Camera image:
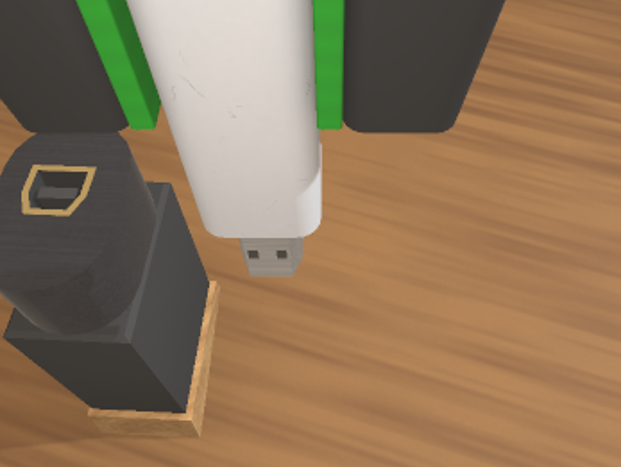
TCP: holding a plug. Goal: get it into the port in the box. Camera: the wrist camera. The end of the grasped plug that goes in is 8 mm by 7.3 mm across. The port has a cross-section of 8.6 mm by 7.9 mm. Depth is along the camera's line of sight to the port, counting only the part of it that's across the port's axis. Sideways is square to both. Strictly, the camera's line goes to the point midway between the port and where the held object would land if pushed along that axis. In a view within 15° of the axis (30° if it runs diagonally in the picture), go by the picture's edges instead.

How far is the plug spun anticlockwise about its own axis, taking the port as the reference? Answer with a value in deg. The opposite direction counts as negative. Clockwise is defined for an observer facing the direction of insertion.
+3

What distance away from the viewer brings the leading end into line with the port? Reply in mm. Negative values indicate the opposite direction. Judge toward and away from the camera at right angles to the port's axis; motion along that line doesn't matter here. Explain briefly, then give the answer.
Leading end at [273, 253], port at [55, 189]
Gap along the axis ≈ 8.1 mm
Pushed straight in, it lands at [278, 282]
Its miss has a component of 171.2 px toward the viewer
Scale that way ≈ 5.19 px/mm
Offset = 171.2 / 5.19 = 33.0 mm
Final answer: +33.0

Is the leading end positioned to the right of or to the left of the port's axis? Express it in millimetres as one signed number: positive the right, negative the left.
+24.4

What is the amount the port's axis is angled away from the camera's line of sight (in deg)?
45°

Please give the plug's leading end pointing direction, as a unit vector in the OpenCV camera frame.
[0.00, 0.52, 0.85]

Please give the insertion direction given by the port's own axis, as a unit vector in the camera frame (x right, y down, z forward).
[0.00, 0.52, 0.85]

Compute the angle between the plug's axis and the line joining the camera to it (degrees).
32°
